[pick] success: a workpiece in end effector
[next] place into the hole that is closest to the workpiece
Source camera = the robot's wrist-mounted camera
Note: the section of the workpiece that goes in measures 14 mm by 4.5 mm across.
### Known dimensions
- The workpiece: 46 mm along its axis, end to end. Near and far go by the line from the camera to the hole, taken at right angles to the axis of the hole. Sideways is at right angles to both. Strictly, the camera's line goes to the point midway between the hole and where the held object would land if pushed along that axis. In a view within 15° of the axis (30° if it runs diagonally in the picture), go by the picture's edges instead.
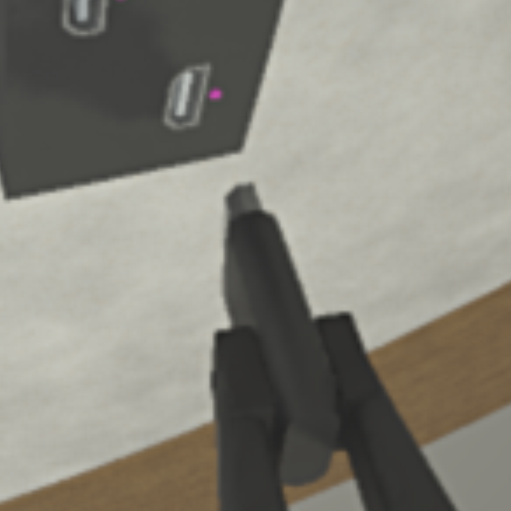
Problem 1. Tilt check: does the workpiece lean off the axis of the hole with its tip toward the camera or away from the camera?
Away
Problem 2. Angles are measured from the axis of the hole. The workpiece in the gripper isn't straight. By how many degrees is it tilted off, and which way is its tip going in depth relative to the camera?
19°, tip away from the camera
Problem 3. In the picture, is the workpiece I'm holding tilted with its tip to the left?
No
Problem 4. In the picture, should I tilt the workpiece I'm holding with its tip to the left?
Yes
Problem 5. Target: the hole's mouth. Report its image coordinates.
(185, 98)
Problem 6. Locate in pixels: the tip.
(236, 217)
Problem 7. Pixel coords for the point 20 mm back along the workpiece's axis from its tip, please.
(265, 308)
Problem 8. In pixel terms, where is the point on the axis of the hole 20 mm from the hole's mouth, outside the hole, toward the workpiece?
(226, 193)
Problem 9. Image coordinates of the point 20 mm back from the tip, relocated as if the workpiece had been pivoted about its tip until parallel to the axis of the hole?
(281, 327)
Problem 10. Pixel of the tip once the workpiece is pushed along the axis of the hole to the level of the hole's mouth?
(185, 98)
